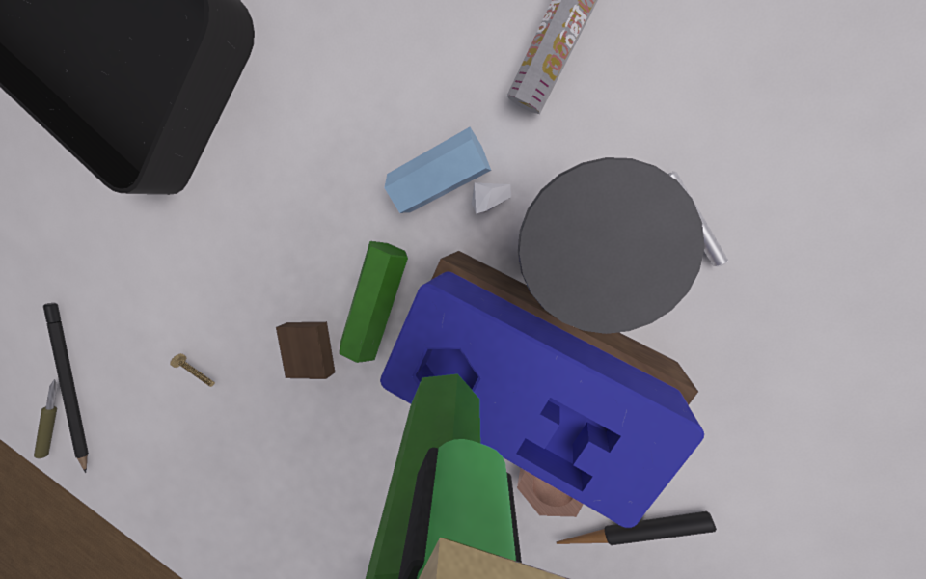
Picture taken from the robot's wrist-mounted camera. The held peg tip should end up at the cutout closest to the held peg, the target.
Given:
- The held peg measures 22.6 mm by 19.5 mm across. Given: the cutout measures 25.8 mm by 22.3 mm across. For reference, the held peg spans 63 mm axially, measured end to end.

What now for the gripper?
Tilt the held peg's back end 13° to the left and 6° toward the top of the picture, pivoting on its tip. Turn it 2° clockwise, as seen from its back end. Shift the held peg 7.2 mm to the left and 3.7 mm toward the bottom of the picture. Then guide it straight in.
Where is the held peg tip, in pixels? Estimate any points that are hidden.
(444, 401)
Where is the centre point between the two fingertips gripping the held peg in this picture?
(437, 527)
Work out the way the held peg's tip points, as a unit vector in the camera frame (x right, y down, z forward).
[0.03, -0.31, 0.95]
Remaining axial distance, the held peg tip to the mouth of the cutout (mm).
24.4 mm
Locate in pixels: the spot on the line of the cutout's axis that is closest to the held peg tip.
(423, 408)
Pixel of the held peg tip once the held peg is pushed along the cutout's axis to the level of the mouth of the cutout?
(463, 370)
